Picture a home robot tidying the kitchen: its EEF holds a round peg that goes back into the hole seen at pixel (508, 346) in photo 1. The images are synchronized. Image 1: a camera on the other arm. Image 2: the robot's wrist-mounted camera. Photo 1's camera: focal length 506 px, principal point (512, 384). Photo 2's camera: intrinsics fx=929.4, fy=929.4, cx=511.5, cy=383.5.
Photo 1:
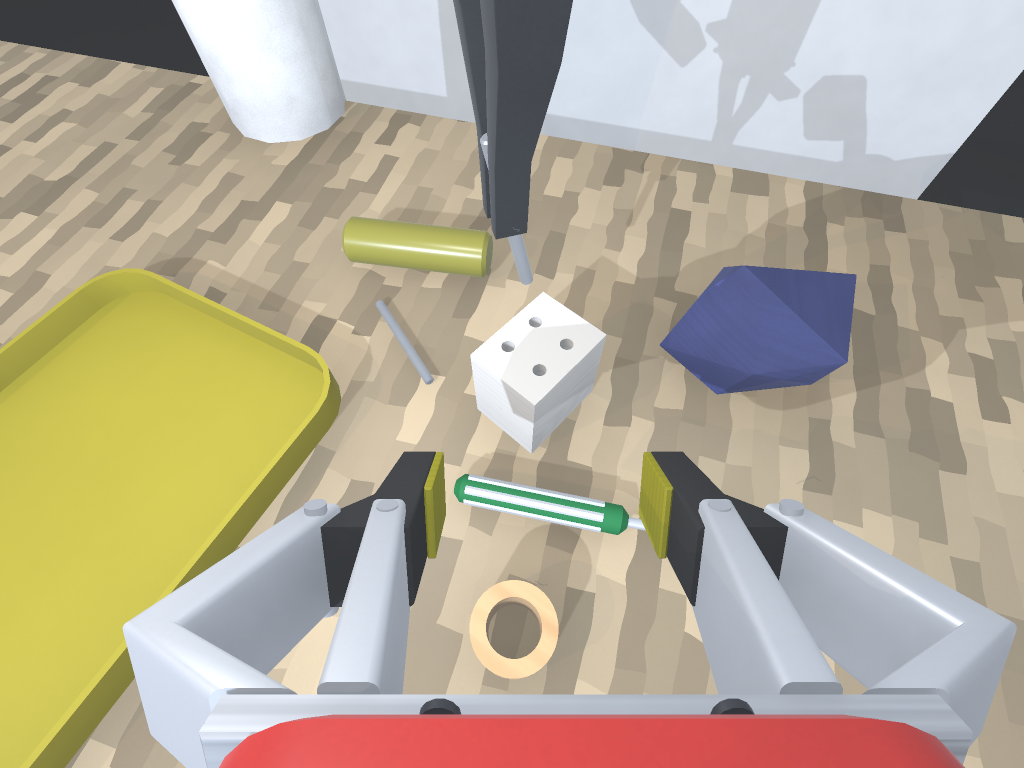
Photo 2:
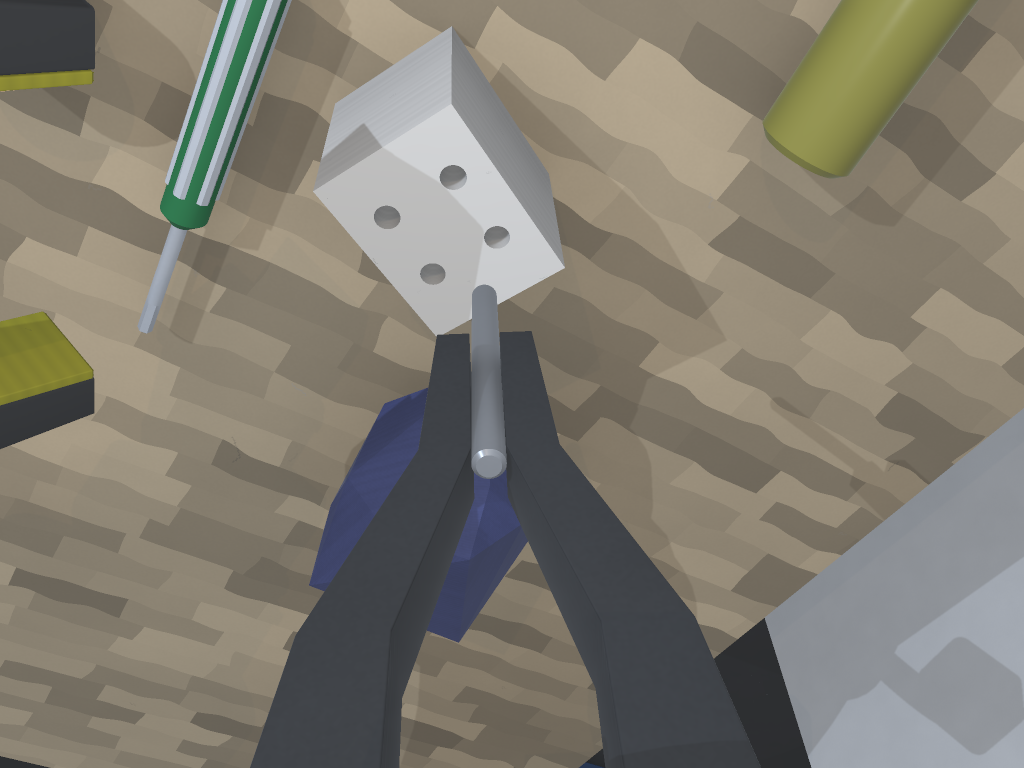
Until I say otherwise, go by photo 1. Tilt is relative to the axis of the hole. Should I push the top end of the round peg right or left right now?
Right
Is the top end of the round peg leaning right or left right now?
Left
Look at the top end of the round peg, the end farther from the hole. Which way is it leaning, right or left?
Left
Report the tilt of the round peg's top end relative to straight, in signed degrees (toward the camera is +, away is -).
+4°
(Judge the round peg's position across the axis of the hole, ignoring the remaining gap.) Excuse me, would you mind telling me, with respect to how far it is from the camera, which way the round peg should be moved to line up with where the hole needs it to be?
Nearer the camera
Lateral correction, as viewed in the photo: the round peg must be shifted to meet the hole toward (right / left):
Left
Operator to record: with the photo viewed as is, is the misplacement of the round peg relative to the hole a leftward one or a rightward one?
Rightward
